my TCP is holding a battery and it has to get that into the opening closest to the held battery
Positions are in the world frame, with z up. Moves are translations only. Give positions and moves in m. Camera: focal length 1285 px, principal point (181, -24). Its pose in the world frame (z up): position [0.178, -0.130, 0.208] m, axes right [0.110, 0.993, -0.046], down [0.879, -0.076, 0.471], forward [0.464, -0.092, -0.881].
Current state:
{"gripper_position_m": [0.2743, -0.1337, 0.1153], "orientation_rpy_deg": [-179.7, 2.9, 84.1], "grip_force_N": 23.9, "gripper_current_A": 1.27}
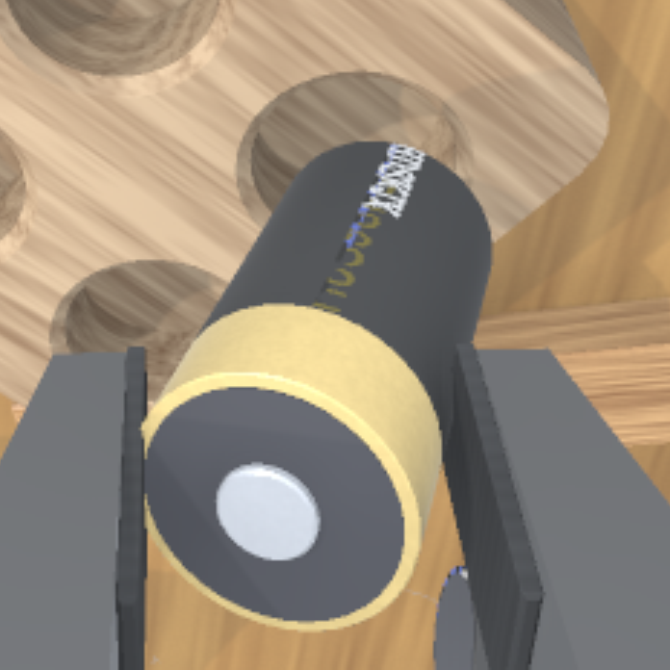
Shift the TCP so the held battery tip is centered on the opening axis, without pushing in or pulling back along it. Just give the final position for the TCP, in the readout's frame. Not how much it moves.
[0.2760, -0.1362, 0.1153]
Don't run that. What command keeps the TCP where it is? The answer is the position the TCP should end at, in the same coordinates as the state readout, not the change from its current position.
[0.2743, -0.1337, 0.1153]
